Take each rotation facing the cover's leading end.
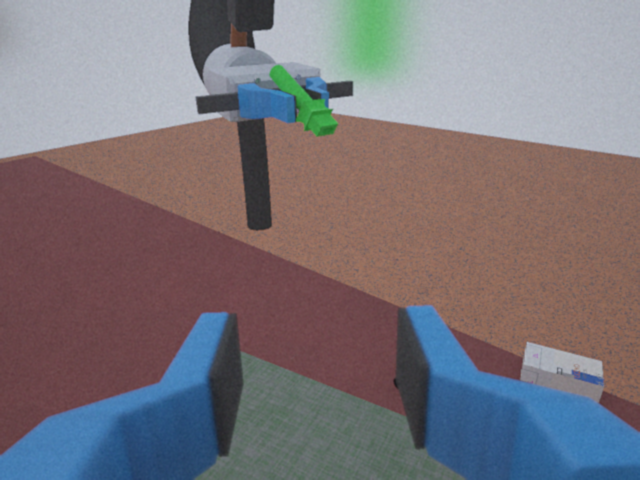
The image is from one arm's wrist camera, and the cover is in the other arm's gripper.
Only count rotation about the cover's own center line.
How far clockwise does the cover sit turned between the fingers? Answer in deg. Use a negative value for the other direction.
10
